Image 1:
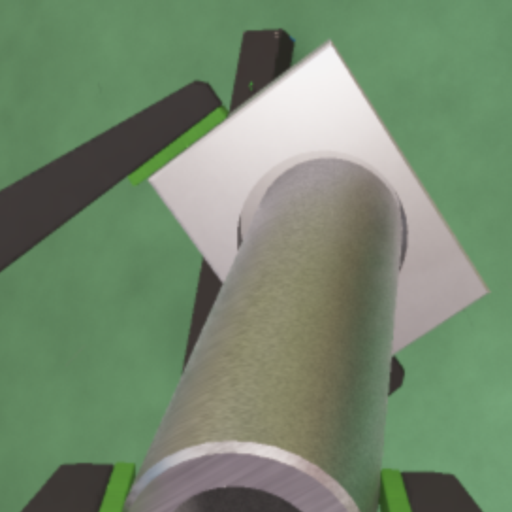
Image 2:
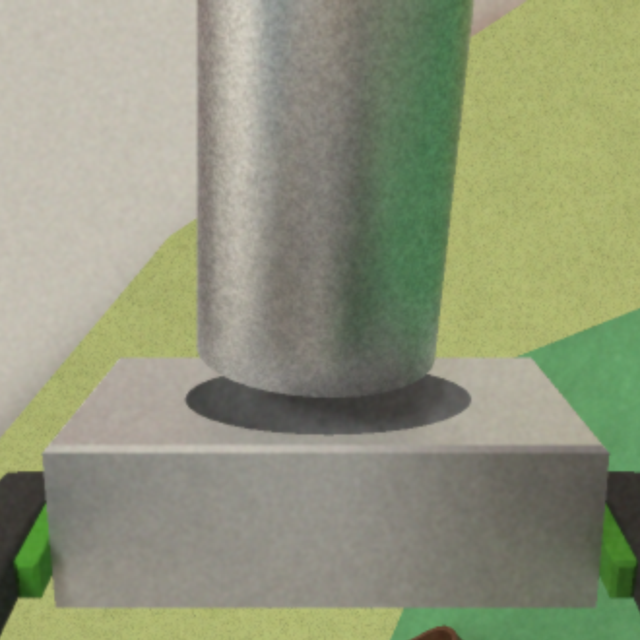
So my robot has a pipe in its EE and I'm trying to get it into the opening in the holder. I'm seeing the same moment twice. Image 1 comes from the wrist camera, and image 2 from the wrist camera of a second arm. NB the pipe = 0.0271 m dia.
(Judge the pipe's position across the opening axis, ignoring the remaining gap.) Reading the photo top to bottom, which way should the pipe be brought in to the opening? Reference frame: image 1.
Toward the bottom

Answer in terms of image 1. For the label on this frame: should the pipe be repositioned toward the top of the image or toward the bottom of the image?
Bottom

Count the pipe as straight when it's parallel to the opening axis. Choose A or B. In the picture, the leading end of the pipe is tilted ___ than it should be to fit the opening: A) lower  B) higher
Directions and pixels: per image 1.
B

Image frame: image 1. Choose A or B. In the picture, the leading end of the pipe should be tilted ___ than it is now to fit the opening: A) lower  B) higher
A

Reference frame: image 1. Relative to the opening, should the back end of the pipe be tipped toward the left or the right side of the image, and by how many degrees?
Toward the right side, 6 degrees

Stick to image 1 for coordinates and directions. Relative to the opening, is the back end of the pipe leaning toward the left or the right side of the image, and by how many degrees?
Toward the left side, 6 degrees
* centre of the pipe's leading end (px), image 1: [328, 231]
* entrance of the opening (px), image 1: [322, 239]
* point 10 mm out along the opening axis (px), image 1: [323, 250]
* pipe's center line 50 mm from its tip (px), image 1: [297, 347]
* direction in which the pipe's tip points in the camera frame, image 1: [0.14, -0.52, 0.84]
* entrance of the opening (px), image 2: [328, 395]
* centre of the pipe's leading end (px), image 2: [316, 348]
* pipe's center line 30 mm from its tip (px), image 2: [331, 70]
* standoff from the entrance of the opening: 5.0 mm
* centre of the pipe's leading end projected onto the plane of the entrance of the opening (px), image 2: [316, 390]
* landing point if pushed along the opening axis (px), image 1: [327, 226]
